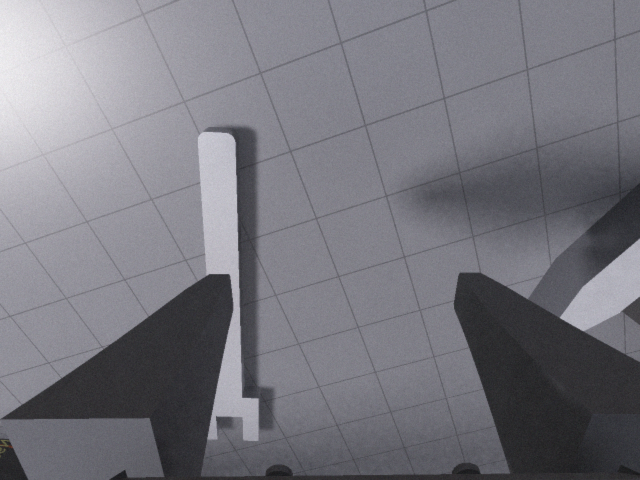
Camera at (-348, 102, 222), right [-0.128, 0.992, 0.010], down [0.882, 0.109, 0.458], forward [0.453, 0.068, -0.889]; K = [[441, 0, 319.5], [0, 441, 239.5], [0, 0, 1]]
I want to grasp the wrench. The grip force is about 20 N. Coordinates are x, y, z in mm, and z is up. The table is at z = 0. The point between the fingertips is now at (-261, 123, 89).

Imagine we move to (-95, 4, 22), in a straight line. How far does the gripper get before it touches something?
All the way
